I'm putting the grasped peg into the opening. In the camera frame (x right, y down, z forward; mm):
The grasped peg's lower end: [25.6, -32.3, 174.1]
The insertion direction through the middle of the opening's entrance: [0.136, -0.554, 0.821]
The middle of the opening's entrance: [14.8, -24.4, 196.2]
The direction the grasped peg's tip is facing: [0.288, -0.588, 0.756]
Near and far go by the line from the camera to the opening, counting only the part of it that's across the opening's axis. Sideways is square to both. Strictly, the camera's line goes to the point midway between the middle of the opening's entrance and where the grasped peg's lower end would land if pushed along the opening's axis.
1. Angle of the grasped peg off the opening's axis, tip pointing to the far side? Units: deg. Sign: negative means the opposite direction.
-4.1
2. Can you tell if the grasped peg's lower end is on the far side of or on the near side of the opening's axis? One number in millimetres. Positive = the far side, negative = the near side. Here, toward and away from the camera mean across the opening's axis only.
-19.4
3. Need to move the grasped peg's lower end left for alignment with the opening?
Yes
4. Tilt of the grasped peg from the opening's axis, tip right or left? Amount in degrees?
Right, 8.8°
